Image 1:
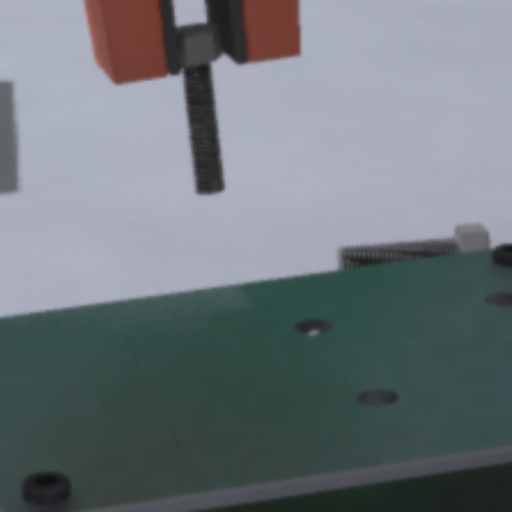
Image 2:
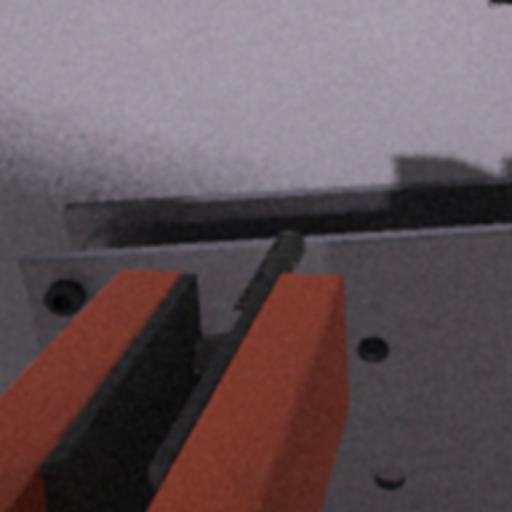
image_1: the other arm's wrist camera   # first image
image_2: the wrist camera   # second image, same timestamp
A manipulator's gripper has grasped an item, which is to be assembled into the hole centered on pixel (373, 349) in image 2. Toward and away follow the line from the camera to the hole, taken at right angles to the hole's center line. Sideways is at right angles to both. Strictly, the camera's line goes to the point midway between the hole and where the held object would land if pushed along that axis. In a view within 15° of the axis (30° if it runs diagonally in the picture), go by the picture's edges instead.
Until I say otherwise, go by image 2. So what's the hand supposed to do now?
Swing the item's tail end 4° right and 2° away from the camera, pivoting on its tip. Shift the item 14 mm right and 21 mm away from the camera. Then guide it straight in.
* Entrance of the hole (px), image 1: (313, 326)
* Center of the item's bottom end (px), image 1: (210, 191)
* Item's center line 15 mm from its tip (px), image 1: (197, 75)
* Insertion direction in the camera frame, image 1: [0.07, 0.92, 0.38]
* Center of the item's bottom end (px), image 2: (291, 244)
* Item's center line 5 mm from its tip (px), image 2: (276, 268)
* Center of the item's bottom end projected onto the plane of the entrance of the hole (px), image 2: (311, 196)
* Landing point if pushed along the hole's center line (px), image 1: (213, 265)
